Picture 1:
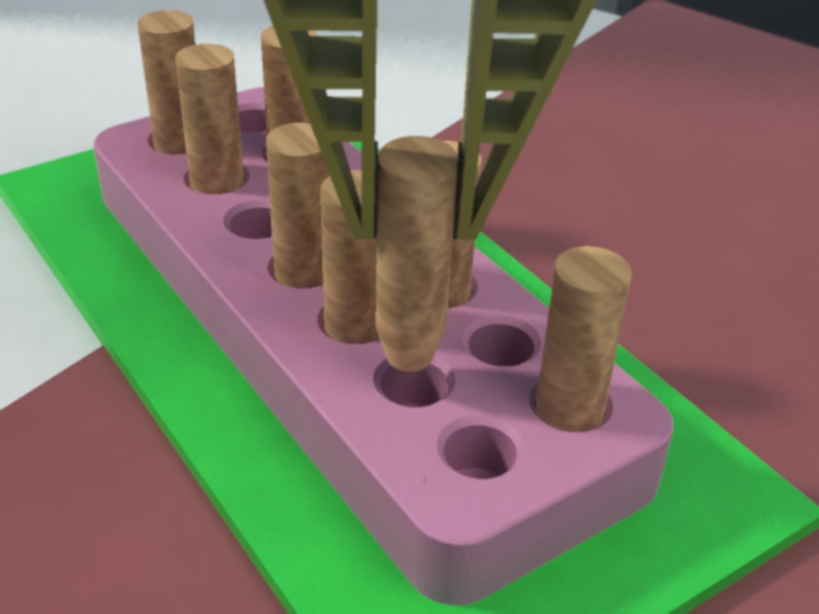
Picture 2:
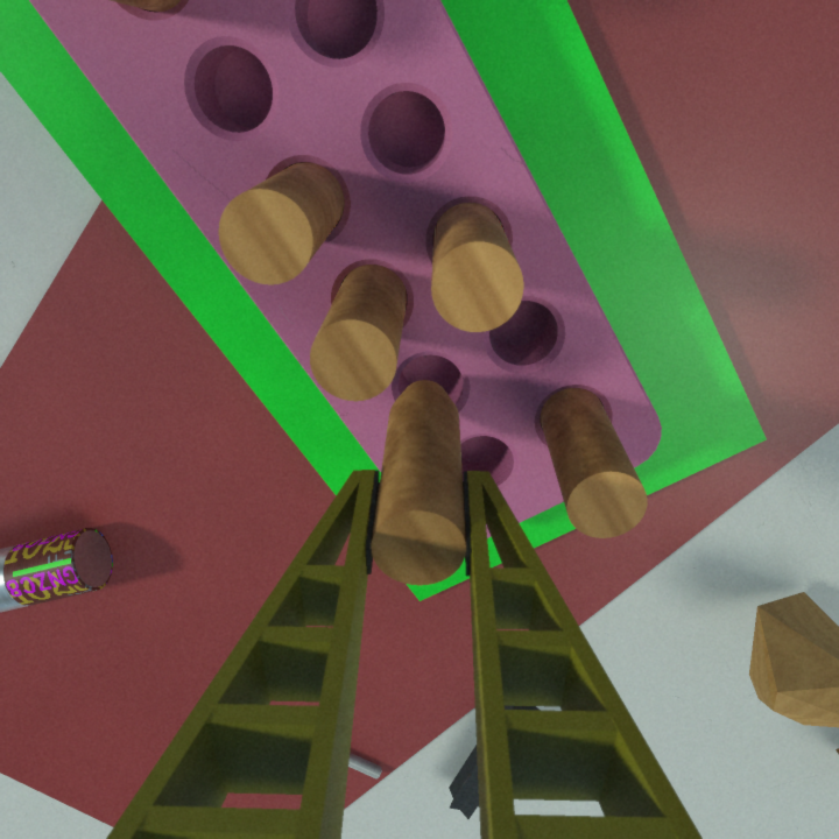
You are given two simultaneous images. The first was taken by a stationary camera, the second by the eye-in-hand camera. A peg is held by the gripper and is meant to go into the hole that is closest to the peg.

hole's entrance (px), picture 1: [414, 378]
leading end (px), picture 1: [409, 355]
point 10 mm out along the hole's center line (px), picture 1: [415, 348]
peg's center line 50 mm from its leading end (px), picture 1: [416, 185]
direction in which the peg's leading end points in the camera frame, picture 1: [-0.03, 0.75, 0.66]
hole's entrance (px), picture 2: [430, 388]
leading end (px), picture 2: [424, 400]
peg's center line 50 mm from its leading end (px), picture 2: [419, 524]
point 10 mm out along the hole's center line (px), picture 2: [430, 404]
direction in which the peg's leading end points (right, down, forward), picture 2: [0.03, -0.48, 0.88]
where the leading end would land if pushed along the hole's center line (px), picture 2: [425, 388]
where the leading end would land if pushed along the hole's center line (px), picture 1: [408, 378]

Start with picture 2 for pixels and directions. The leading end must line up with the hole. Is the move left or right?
right

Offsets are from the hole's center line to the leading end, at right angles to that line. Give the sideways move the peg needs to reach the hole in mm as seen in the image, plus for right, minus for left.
+1 mm

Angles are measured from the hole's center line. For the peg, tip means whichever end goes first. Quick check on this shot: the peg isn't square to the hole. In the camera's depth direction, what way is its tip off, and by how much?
Toward the camera, 2.5°

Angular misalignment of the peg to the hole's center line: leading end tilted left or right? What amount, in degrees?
left, 0.2°
